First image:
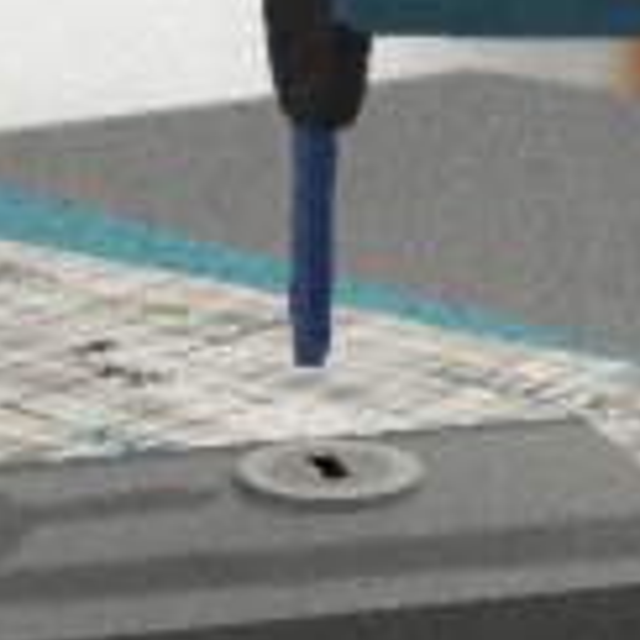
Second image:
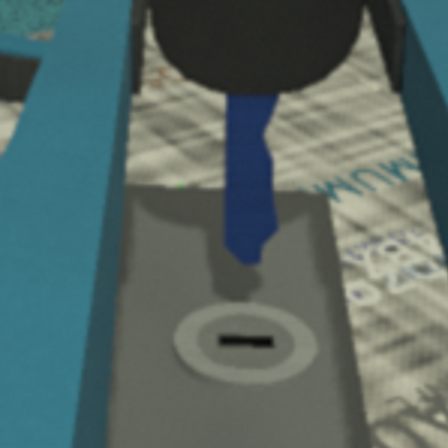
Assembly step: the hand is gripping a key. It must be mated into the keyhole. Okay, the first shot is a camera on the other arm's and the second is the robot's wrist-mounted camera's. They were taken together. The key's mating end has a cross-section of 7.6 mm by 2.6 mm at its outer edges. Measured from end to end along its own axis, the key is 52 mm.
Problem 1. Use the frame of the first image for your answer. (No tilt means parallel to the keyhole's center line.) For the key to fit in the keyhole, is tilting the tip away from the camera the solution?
No
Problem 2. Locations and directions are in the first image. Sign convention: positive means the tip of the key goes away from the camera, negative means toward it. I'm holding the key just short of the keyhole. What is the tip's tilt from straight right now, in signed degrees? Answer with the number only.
3
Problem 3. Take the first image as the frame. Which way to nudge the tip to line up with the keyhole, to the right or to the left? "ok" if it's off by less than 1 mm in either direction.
Right
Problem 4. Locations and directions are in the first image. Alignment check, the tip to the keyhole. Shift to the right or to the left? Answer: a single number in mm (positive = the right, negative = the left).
2
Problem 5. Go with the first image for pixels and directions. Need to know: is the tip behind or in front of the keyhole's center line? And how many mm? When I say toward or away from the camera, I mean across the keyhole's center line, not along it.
In front, 1 mm
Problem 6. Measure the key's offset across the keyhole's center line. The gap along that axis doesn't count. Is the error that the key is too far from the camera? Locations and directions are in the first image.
No
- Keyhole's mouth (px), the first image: (329, 467)
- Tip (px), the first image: (307, 363)
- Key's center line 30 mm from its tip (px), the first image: (313, 74)
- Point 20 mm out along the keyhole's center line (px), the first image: (331, 283)
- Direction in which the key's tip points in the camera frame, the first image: [0.01, 0.92, 0.38]
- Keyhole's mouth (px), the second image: (245, 341)
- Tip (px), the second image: (251, 260)
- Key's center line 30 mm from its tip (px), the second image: (255, 54)
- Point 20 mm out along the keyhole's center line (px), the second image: (256, 214)
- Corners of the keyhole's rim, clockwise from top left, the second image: (217, 334), (273, 336), (274, 348), (217, 346)
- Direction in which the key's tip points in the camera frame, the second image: [0.00, 0.94, 0.33]
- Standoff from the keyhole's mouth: 12 mm
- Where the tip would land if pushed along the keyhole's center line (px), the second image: (245, 331)
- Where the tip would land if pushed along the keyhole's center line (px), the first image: (307, 469)
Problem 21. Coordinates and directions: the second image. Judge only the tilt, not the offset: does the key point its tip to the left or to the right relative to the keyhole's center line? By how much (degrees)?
Right, 3°
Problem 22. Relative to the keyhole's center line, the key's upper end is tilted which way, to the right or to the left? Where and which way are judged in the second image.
Left
